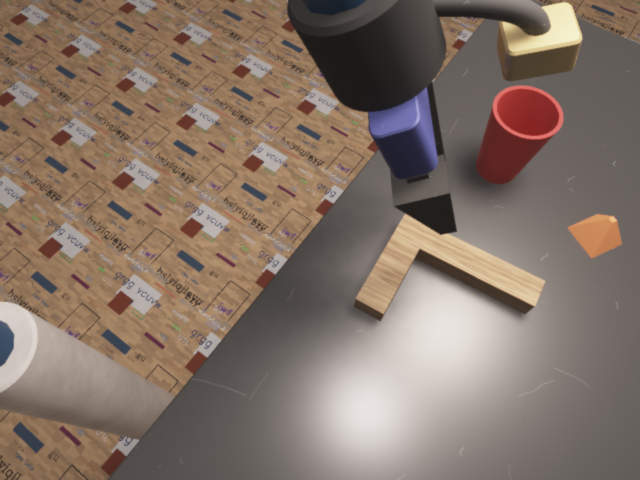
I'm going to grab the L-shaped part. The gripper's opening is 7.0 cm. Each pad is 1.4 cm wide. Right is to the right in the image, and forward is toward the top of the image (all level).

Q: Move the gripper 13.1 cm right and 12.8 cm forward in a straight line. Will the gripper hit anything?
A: Yes.
